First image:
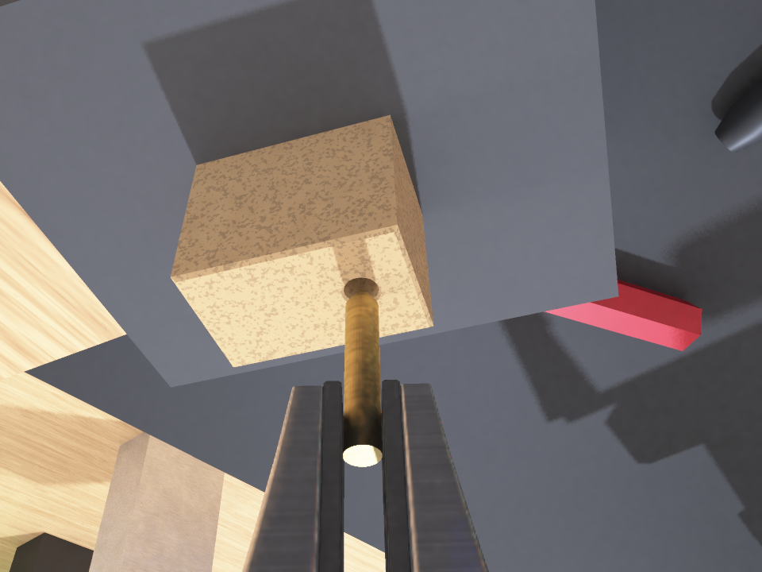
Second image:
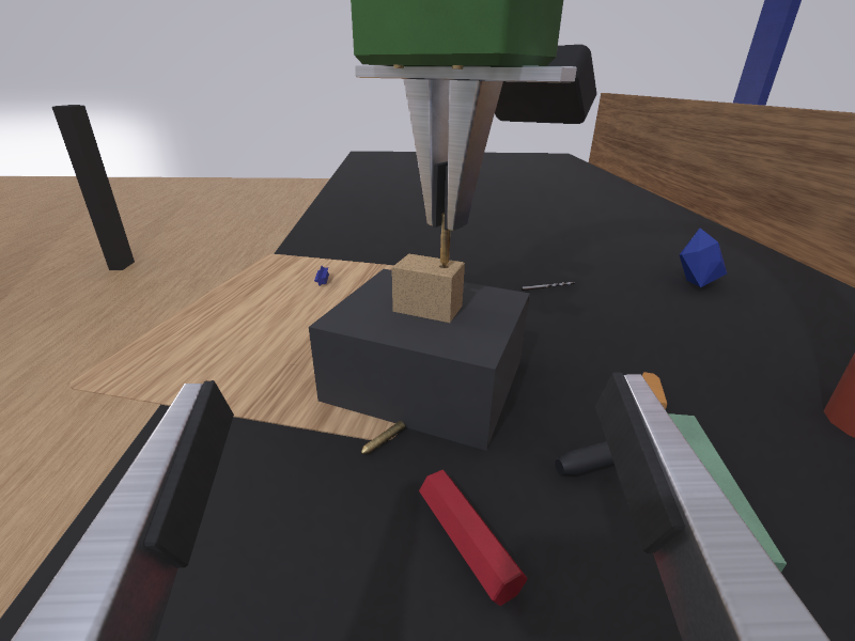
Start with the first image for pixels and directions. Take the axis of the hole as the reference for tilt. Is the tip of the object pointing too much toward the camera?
No
